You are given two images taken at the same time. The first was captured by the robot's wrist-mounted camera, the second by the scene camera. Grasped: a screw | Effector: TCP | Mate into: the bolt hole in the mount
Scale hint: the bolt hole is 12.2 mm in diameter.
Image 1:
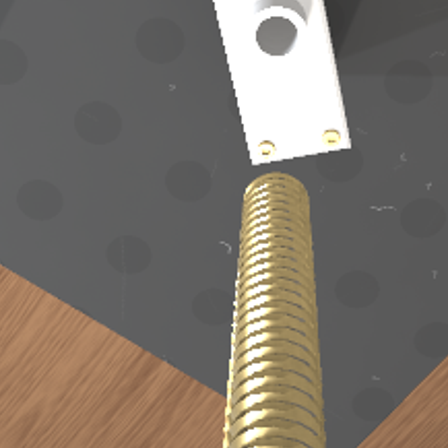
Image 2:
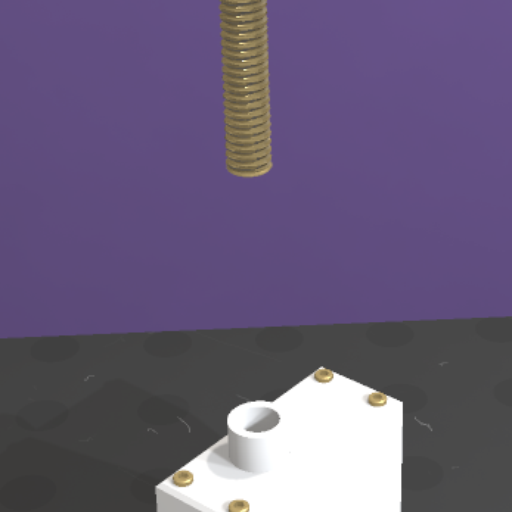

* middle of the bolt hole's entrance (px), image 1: x=277, y=36
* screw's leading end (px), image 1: x=276, y=199
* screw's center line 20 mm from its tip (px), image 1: x=275, y=275
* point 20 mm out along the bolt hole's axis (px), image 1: x=276, y=65
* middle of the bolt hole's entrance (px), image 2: x=258, y=419
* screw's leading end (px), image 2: x=249, y=167
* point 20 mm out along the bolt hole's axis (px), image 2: x=256, y=360
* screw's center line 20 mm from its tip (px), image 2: x=246, y=96
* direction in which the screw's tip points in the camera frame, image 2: [0.00, 0.89, 0.46]
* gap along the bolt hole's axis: 79.2 mm
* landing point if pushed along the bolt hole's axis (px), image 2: x=258, y=419
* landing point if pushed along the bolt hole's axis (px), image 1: x=277, y=36
